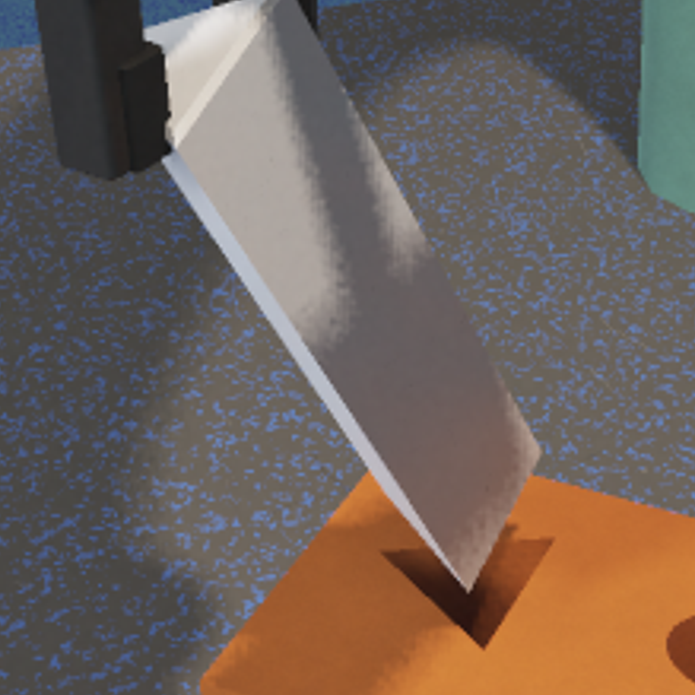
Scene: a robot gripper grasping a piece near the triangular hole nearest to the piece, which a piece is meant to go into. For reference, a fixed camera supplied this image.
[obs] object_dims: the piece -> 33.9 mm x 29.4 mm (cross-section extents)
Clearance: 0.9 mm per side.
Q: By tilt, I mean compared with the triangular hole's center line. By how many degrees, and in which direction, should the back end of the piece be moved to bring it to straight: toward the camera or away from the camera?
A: 15°, away from the camera
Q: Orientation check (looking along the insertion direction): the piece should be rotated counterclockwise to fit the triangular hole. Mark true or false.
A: True
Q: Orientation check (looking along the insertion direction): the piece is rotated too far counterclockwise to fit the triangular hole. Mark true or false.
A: False
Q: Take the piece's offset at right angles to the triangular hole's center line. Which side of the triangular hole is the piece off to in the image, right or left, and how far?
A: Left, 1.1 mm
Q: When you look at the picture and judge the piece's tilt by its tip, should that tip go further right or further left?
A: The tip should go further left.
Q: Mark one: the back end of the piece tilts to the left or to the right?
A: left
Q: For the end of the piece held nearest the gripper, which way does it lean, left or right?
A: left
